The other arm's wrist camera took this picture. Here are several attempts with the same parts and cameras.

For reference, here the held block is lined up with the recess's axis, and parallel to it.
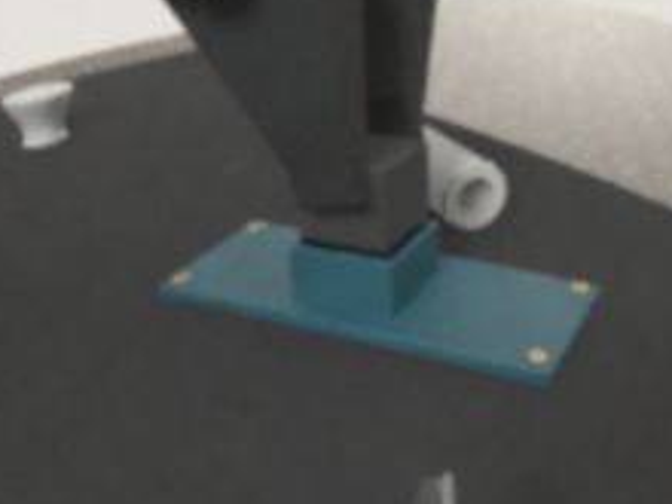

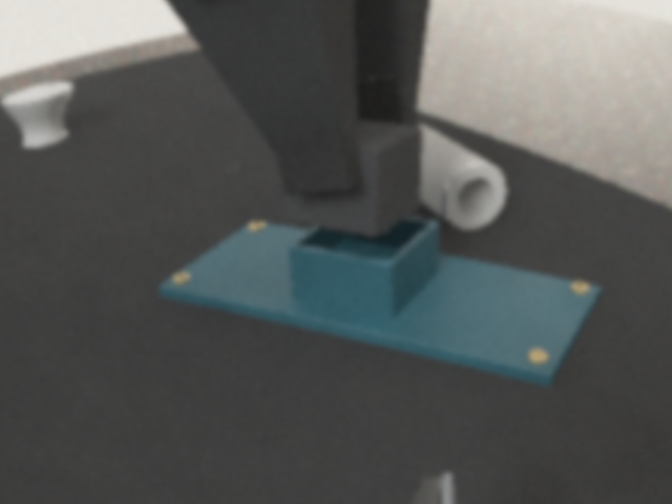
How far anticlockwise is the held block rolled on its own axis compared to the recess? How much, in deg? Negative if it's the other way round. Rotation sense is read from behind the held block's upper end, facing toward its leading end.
0

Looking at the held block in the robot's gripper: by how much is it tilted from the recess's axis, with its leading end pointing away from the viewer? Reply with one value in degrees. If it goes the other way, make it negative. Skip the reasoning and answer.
-3

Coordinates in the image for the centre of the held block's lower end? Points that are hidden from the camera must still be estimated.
(354, 215)

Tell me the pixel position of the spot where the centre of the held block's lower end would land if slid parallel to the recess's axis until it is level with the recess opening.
(355, 241)

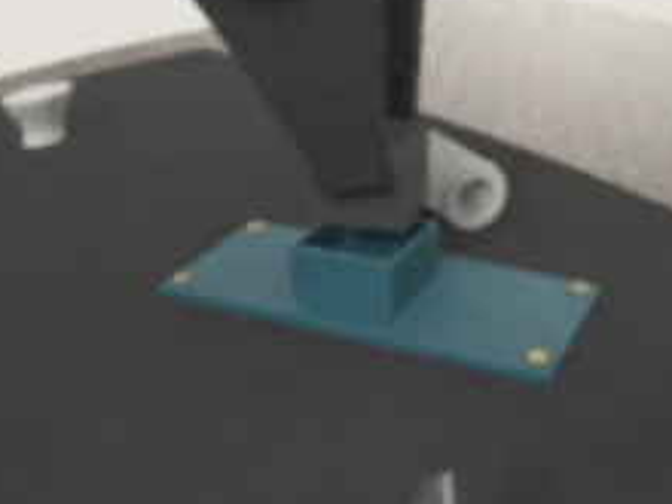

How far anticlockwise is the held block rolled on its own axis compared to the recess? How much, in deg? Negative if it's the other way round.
11

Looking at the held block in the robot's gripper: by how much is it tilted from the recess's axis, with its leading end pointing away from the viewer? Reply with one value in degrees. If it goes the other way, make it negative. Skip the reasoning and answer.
0

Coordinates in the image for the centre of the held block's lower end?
(371, 210)

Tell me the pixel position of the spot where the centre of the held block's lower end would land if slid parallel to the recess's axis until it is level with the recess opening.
(372, 228)

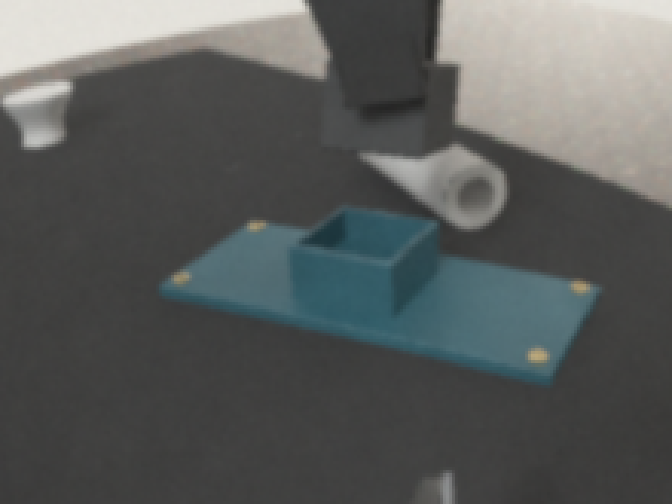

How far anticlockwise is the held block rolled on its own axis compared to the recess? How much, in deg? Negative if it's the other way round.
4

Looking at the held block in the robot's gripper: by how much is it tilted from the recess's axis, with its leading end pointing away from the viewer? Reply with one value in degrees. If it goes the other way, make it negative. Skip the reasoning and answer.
-9

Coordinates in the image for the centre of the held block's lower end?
(389, 148)

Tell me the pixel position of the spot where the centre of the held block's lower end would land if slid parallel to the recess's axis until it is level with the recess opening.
(390, 237)

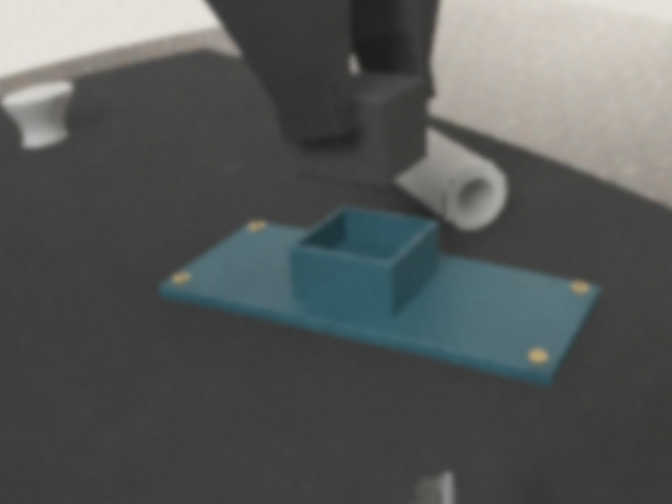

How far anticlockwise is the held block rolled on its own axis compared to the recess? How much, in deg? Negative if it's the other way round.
0

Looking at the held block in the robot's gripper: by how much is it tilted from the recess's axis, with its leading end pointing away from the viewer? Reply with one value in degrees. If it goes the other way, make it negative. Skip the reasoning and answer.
0

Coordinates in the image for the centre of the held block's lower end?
(362, 166)

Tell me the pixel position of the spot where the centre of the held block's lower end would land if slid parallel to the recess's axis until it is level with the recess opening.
(364, 232)

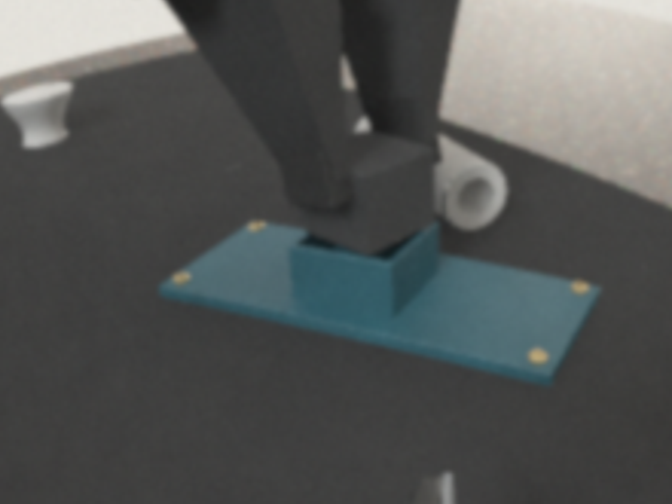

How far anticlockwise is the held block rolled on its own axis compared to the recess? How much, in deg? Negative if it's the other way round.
-17

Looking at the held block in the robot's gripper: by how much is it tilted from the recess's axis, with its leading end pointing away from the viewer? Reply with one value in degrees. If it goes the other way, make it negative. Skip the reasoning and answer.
2

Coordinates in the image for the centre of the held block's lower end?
(367, 227)

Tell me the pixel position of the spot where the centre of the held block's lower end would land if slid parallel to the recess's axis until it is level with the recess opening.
(367, 229)

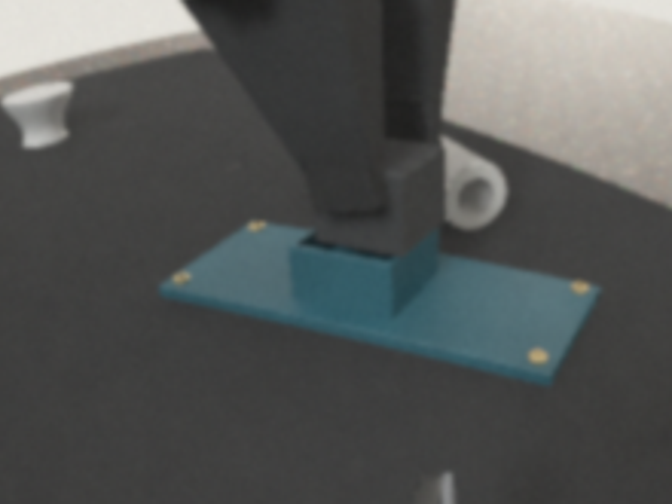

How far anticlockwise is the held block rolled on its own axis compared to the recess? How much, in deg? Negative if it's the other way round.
-1

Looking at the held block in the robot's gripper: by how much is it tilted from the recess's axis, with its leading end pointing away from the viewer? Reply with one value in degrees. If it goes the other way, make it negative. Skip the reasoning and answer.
0

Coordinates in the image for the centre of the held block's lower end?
(381, 232)

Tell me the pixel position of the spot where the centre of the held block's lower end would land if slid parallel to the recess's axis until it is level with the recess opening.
(381, 232)
